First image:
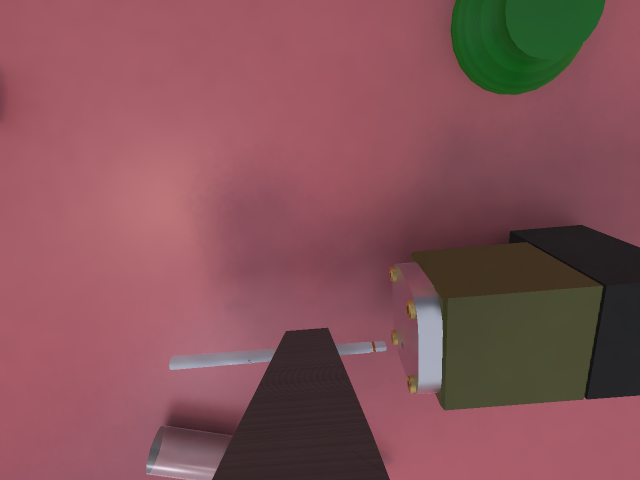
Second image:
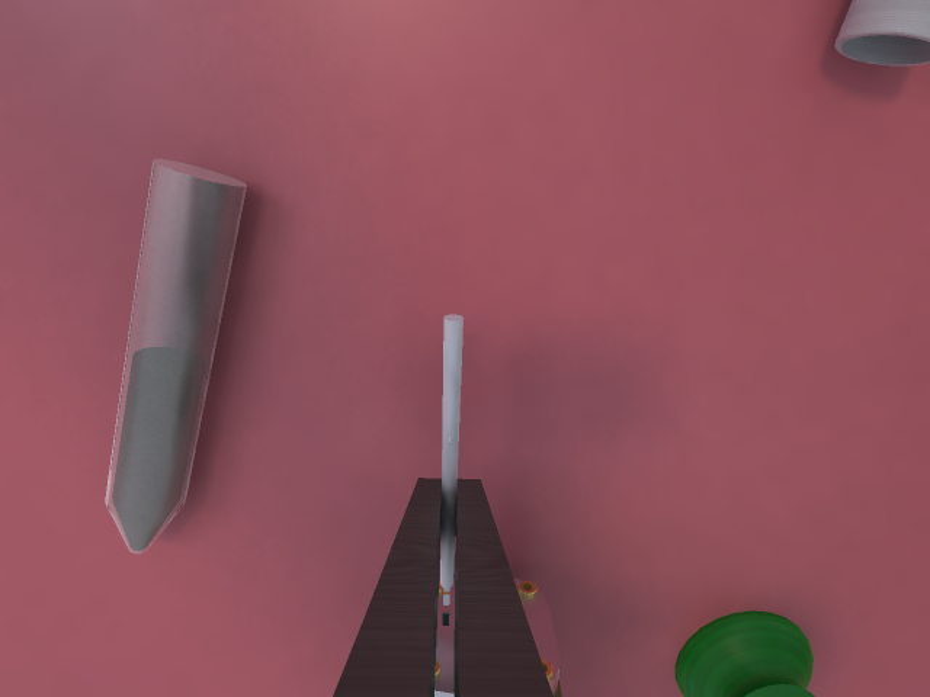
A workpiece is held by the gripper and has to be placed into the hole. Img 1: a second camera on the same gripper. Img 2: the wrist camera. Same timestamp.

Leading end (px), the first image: (385, 345)
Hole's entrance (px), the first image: (402, 344)
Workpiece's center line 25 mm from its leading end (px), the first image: (317, 351)
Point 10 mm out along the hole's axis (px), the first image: (374, 346)
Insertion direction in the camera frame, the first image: [1.00, -0.08, -0.01]
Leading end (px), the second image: (446, 600)
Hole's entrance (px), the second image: (445, 618)
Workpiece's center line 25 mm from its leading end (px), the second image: (448, 521)
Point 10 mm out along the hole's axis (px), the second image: (446, 588)
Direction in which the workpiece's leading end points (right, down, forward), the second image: [-0.03, 0.95, 0.31]
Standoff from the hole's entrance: 6.0 mm
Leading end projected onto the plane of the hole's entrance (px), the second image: (445, 618)
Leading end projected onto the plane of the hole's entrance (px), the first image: (402, 344)
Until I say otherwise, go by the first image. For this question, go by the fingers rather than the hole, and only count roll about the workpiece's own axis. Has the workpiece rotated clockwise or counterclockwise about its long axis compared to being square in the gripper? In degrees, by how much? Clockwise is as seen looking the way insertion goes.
Unclear from this view: probably between 22° clockwise and 6° counterclockwise. I'd look again from closer, or from another side.
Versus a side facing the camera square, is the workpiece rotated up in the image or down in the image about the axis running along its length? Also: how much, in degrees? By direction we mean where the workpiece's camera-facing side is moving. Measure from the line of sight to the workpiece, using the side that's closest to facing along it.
Can't tell exactly from this view: somewhere between 20° down and 62° down. I'd look again from closer, or from another side.
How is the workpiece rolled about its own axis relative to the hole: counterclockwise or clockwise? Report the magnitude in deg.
Hard to tell from this view: somewhere between 20° clockwise and 8° counterclockwise. I'd look again from closer, or from another side.
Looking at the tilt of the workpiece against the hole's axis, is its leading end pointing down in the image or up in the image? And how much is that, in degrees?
0°
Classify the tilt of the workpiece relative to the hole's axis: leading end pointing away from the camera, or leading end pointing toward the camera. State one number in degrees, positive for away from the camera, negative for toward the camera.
0
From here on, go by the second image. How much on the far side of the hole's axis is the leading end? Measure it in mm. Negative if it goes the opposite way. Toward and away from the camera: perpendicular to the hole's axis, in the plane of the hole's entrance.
0.0
